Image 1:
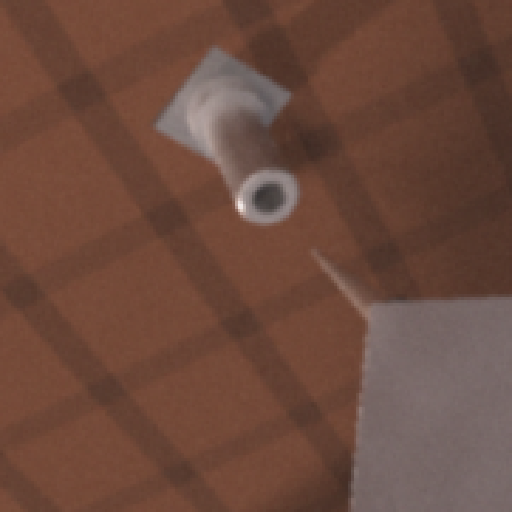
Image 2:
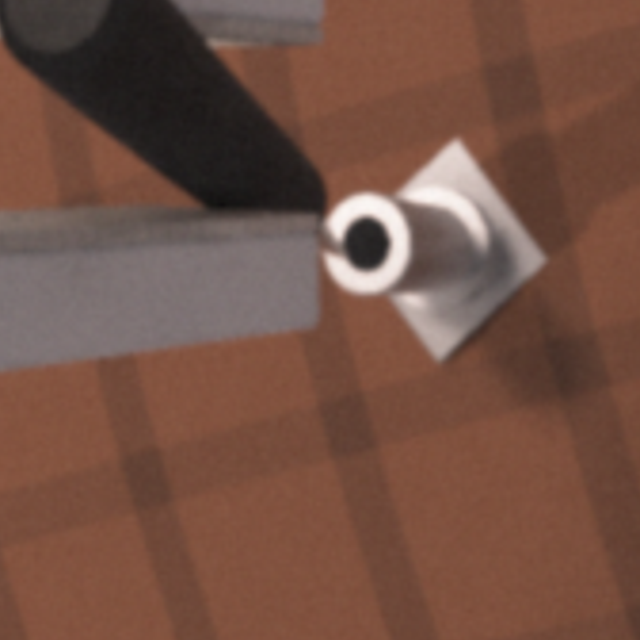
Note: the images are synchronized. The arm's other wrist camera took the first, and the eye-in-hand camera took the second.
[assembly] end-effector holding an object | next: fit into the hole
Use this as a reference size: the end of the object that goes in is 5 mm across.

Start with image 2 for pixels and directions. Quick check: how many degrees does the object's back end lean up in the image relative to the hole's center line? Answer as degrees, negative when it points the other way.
8
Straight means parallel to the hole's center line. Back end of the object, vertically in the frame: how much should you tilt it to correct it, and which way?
8°, down
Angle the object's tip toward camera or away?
toward
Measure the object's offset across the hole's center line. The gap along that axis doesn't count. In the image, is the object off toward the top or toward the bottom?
Bottom
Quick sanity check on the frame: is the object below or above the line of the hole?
Below
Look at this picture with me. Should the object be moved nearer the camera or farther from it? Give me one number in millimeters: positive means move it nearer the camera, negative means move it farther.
-2.8 mm
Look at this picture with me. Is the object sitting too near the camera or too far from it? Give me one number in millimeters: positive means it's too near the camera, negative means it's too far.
+2.8 mm
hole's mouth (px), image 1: x=269, y=198
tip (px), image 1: x=314, y=250
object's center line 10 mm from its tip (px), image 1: x=339, y=273
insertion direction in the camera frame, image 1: [-0.39, -0.53, 0.75]
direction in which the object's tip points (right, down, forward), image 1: [-0.50, -0.37, 0.78]
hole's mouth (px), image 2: x=366, y=243
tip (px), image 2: x=340, y=253
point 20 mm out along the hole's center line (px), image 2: x=308, y=239
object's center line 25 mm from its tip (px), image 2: x=292, y=211
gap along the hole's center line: 17.3 mm
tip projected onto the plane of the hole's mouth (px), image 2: x=388, y=256
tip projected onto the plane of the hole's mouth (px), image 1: x=286, y=199
